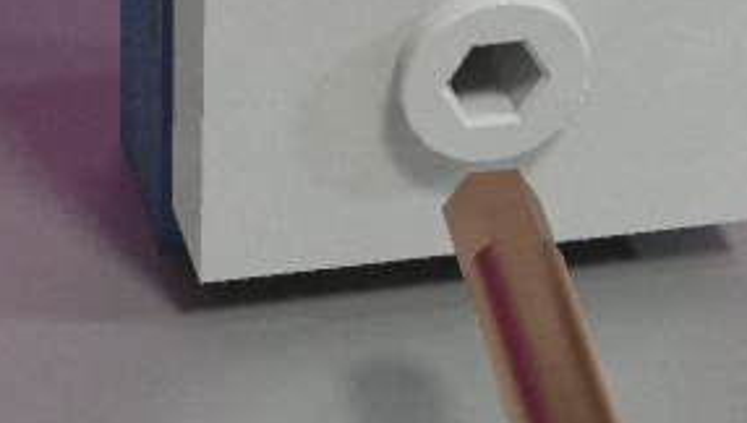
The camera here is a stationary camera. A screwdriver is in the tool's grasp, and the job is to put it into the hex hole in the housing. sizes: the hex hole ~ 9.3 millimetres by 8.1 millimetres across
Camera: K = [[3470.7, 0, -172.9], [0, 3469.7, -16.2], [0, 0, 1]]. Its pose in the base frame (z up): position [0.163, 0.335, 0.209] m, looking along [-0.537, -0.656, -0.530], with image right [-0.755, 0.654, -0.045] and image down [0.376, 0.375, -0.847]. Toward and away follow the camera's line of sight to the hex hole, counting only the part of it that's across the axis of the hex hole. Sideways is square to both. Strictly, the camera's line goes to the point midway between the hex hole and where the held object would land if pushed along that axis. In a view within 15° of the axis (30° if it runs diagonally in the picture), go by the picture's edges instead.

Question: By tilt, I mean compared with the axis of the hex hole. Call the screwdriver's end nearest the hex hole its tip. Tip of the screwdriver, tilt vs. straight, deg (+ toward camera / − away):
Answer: 1.8°
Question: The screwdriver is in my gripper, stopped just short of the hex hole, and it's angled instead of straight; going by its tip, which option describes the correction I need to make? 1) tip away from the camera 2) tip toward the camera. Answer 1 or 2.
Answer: 1
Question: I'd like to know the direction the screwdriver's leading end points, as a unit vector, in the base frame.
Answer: [-0.61, -0.79, 0.07]
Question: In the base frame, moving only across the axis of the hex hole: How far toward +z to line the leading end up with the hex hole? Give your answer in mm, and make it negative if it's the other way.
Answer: -0.5
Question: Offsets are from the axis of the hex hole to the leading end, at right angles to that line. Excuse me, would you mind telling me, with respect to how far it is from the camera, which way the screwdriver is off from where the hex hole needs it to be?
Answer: Too near the camera
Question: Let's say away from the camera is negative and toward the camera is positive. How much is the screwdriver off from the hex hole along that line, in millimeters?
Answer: +3.1 mm
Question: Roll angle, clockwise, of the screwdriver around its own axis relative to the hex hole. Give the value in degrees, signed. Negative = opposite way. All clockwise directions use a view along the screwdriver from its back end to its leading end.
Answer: -2.0
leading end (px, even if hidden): (489, 200)
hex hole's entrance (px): (496, 83)
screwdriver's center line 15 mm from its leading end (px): (527, 312)
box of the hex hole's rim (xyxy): [450, 45, 542, 121]
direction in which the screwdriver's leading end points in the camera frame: [-0.06, -0.58, 0.81]
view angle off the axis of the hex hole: 37.9 degrees
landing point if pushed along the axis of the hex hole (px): (432, 86)
